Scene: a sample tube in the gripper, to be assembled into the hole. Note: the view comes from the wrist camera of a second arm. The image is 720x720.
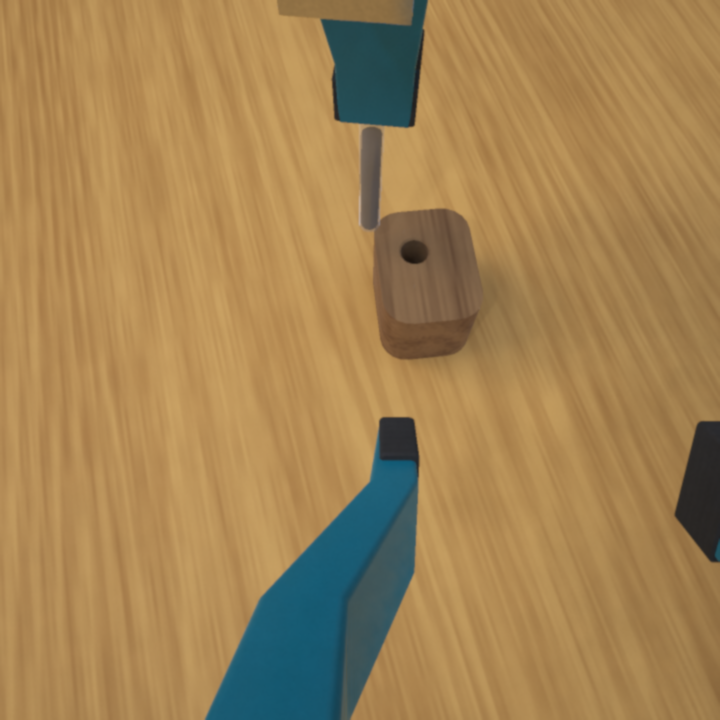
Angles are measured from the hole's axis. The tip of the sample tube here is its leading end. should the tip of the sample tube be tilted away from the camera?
yes
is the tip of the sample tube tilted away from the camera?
no
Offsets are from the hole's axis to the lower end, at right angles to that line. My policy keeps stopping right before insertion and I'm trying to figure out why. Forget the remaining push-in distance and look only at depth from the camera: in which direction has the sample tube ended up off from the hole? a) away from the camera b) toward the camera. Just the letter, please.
a
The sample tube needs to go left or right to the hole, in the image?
Right
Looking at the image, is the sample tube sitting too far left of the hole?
Yes
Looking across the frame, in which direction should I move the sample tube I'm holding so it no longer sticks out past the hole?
To the right.
